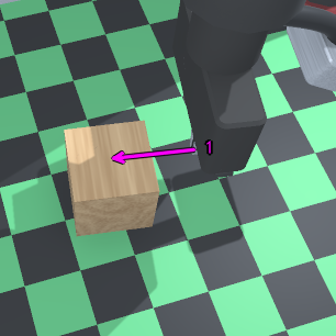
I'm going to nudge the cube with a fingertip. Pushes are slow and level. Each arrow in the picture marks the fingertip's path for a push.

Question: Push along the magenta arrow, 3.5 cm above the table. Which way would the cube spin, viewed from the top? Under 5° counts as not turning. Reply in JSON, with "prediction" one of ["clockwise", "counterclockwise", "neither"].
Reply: {"prediction": "counterclockwise"}
